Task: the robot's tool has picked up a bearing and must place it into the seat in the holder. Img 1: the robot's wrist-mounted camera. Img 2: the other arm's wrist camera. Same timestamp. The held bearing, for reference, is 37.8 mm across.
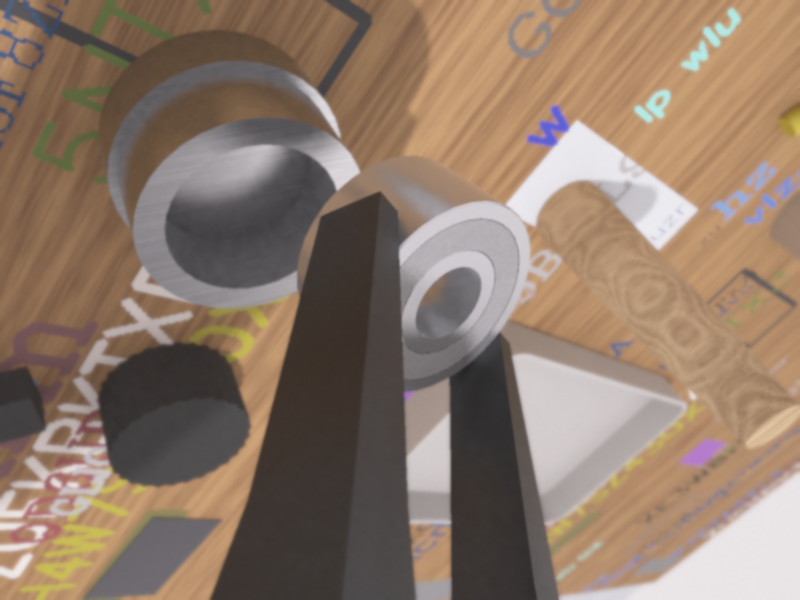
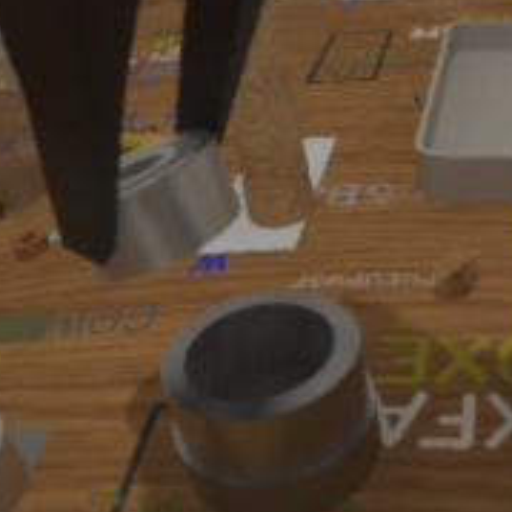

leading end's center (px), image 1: (386, 251)
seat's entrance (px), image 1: (256, 222)
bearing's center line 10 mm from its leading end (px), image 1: (418, 277)
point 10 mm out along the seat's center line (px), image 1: (269, 251)
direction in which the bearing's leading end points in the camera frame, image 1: [-0.58, -0.52, 0.62]
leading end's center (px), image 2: (167, 236)
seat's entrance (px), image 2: (258, 349)
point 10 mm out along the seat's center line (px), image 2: (250, 316)
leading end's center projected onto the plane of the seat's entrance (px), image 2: (194, 332)
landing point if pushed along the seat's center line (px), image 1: (331, 165)

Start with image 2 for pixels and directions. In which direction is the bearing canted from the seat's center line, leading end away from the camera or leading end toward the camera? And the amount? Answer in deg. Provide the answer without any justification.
10° toward

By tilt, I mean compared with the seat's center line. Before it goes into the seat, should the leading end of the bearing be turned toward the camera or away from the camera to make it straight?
away

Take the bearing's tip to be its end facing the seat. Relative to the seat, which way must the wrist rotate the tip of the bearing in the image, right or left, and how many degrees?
Left, 9 degrees

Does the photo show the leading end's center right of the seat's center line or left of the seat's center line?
left

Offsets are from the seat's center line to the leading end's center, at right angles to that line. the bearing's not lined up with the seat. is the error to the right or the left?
to the left

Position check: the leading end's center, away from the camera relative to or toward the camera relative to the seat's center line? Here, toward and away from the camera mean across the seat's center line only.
away

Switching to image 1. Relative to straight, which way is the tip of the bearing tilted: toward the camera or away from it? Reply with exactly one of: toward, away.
away

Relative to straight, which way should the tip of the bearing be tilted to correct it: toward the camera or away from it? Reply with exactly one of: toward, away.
toward
